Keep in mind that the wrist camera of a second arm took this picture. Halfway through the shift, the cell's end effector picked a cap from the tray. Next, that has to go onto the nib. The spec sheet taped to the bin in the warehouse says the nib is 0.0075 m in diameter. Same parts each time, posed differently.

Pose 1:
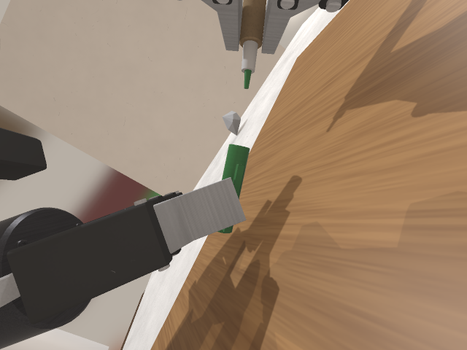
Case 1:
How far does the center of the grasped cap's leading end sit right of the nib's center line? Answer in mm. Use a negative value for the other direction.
-1
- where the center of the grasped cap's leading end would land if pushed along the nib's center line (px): [245, 86]
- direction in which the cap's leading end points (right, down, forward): [0.21, -0.98, -0.08]

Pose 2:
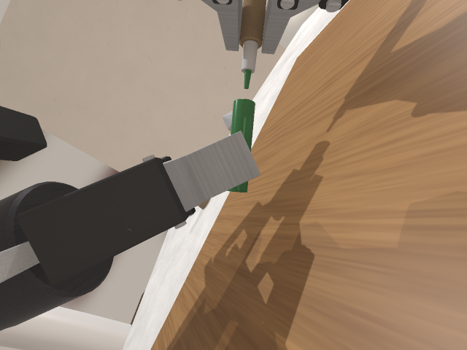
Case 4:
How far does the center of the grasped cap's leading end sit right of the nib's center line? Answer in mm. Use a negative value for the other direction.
0
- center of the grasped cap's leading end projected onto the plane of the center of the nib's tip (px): [246, 85]
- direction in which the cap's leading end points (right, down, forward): [0.09, -1.00, 0.01]

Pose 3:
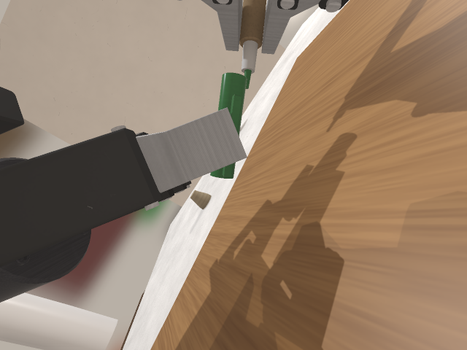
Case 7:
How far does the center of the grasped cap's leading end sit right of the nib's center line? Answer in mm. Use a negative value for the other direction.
-6
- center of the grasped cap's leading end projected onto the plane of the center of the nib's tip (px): [234, 74]
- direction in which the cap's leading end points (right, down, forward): [0.13, -0.98, -0.13]

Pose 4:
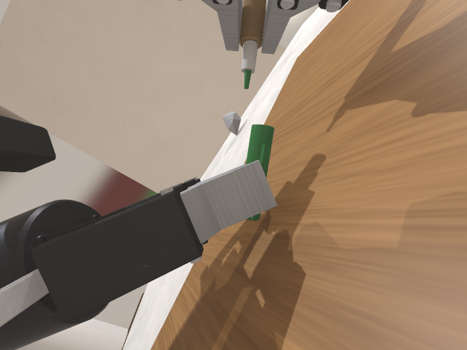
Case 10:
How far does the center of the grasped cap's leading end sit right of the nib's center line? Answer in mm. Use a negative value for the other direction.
10
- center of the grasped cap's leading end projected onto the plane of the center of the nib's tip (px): [267, 83]
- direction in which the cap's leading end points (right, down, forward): [0.15, -0.99, -0.08]

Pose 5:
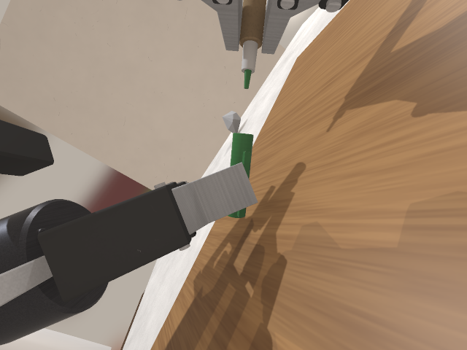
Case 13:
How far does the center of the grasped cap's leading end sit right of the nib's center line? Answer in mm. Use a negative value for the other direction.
1
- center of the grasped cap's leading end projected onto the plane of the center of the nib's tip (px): [247, 89]
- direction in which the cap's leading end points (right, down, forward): [0.09, -0.99, -0.15]
